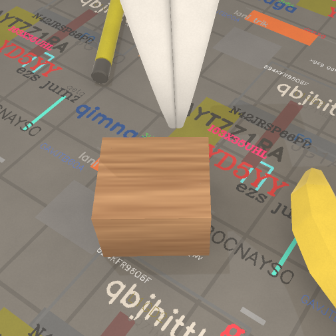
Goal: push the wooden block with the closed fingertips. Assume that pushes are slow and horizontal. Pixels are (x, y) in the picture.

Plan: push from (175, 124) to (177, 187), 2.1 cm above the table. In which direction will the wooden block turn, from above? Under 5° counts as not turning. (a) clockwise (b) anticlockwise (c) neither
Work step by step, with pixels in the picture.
In the picture, it goes mostly down.
The center of mass is at (156, 196).
The push's line passes right of the center of mass.
Pushing down, right of the center of mass, turns it clockwise.
Answer: a
